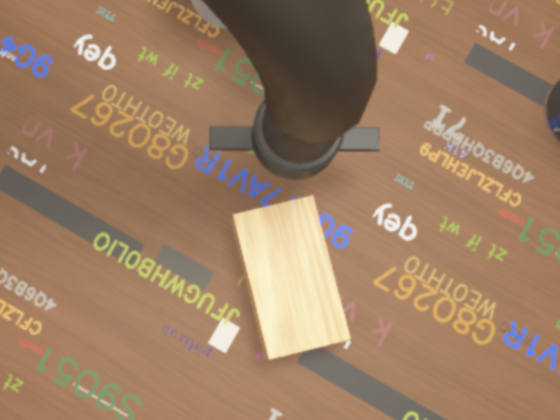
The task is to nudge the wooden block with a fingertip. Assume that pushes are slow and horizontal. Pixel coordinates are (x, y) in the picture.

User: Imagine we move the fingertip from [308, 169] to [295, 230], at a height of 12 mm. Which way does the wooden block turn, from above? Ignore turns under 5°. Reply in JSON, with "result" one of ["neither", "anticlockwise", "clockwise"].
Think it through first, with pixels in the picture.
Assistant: In the picture, it goes mostly down.
The center of mass is at [288, 278].
The push's line passes through the center of mass.
Pushing down, through the center of mass, slides it with almost no turn.
Answer: {"result": "neither"}
